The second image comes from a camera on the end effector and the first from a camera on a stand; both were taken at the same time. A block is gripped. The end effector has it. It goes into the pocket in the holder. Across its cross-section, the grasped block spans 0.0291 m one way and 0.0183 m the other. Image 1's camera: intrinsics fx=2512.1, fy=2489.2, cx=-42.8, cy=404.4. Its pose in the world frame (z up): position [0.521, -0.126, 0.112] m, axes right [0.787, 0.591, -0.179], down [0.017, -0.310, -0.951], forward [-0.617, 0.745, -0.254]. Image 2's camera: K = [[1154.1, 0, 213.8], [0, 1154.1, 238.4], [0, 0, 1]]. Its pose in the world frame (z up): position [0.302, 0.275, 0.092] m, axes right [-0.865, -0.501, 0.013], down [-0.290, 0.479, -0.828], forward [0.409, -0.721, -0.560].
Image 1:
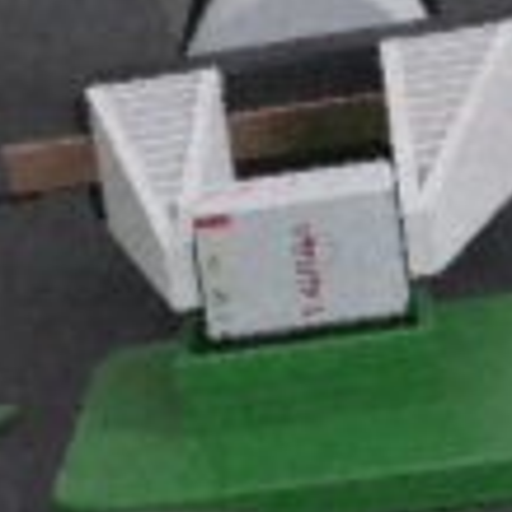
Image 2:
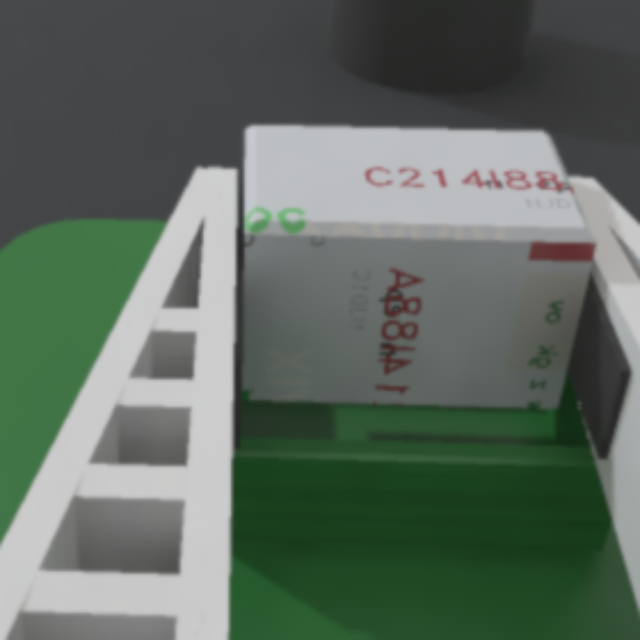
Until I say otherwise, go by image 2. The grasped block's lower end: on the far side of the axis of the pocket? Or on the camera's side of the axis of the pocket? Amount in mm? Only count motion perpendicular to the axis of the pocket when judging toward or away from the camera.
far side, 0.2 mm
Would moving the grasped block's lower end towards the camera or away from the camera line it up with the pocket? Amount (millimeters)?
towards, 0.2 mm
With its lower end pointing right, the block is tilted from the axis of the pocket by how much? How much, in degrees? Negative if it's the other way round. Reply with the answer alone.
0
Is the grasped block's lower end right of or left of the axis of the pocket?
left
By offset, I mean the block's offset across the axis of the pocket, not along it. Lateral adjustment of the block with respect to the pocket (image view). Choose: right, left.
Right
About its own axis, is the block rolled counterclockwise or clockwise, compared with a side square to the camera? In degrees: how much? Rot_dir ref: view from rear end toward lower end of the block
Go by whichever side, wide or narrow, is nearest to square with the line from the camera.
counterclockwise, 10 degrees
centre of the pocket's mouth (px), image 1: (303, 322)
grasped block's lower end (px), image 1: (311, 314)
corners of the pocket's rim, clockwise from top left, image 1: (196, 319), (413, 289), (418, 326), (187, 357)
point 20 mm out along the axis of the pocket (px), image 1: (283, 194)
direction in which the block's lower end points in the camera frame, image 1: [0.18, 0.95, 0.26]
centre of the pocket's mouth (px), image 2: (400, 361)
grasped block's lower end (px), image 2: (387, 348)
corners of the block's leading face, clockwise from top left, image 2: (249, 294), (510, 301), (544, 408), (249, 400)
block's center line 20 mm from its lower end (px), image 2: (409, 173)
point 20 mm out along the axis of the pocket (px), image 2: (424, 189)
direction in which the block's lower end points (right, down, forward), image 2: [-0.01, 0.83, 0.56]
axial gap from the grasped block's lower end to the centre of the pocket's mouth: 1.2 mm
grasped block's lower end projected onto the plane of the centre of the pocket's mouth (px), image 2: (386, 357)
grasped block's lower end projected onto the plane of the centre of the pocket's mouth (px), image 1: (312, 322)
